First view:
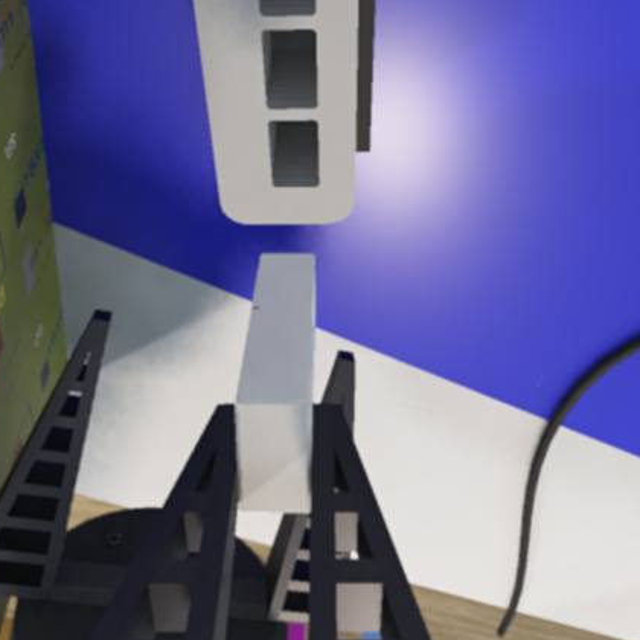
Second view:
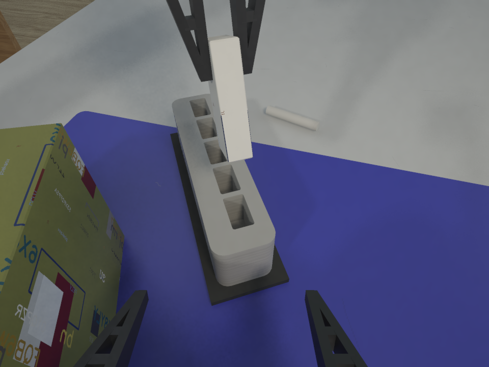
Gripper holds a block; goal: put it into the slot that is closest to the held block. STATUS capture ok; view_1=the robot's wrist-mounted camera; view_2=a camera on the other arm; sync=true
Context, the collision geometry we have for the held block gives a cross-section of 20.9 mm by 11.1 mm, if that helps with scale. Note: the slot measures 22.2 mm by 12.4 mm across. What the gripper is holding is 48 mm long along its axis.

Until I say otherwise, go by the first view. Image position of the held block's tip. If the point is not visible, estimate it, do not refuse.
[288, 298]
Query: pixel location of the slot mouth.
[294, 154]
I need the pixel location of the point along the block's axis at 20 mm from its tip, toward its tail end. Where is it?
[283, 353]
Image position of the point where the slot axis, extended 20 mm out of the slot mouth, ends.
[292, 211]
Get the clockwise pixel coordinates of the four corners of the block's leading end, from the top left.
[263, 255], [312, 255], [312, 339], [265, 339]
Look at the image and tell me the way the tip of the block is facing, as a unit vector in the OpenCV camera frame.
[0.00, -0.32, 0.95]
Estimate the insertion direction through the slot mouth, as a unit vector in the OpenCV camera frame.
[0.00, -0.64, 0.77]
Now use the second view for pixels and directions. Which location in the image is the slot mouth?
[238, 211]
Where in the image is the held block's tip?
[235, 152]
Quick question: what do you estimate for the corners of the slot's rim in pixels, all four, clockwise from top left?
[222, 198], [242, 193], [254, 224], [233, 229]
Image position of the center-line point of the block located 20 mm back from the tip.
[229, 108]
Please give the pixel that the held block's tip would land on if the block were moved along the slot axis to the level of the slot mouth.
[238, 211]
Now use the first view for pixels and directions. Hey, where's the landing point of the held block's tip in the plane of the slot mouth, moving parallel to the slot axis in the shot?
[294, 155]
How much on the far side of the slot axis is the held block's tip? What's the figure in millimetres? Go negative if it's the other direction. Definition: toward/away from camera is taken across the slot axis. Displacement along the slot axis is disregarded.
0.2
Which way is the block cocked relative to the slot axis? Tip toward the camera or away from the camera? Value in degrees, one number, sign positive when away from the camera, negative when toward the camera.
21
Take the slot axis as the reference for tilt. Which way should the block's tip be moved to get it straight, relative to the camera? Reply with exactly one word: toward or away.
toward
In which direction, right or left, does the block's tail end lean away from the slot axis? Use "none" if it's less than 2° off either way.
none
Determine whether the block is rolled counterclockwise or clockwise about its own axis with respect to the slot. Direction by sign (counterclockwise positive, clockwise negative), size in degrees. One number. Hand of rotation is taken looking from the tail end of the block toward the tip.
-1
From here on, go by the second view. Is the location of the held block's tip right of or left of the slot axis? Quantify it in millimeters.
0.1 mm right
